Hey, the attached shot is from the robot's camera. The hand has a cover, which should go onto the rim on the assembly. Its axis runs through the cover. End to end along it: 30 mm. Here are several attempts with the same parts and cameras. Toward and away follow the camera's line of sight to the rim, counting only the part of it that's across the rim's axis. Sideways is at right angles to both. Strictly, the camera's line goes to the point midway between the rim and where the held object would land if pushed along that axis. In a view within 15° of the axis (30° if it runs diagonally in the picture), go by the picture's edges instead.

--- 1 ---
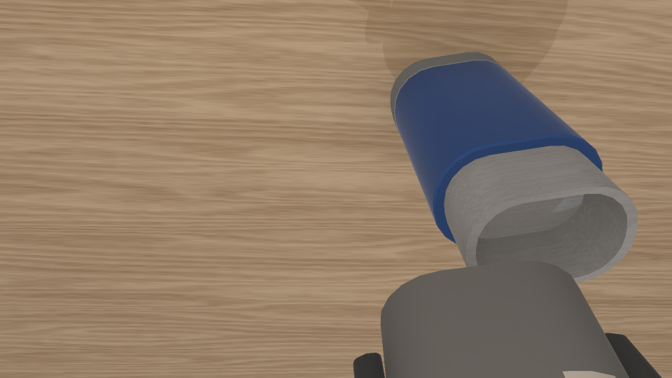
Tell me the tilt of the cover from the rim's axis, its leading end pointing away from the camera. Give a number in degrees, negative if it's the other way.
-2
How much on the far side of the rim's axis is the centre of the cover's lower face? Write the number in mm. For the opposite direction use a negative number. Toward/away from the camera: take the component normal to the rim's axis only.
0.4
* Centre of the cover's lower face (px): (478, 316)
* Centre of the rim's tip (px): (551, 242)
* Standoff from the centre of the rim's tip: 11.1 mm

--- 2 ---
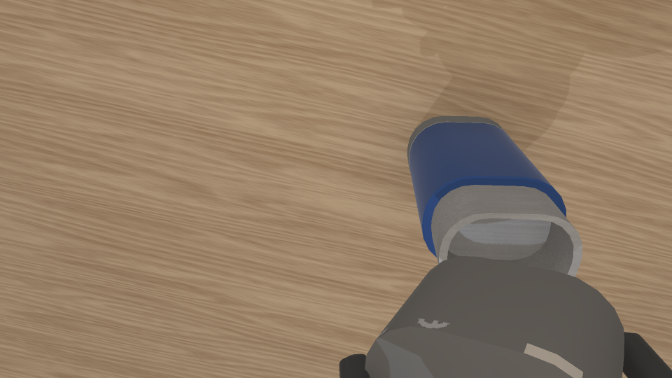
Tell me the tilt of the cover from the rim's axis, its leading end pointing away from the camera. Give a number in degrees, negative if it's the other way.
13
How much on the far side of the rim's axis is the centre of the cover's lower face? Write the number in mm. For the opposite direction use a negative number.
-5.3
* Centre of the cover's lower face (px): (512, 325)
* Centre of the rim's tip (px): (509, 257)
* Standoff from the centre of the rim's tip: 35.1 mm

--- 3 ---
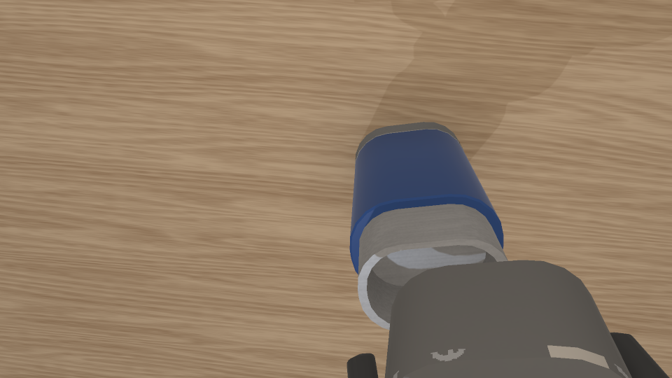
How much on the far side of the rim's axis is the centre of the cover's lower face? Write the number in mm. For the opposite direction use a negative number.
-0.2
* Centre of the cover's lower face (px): (489, 321)
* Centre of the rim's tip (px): (434, 287)
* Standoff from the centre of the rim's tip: 18.4 mm
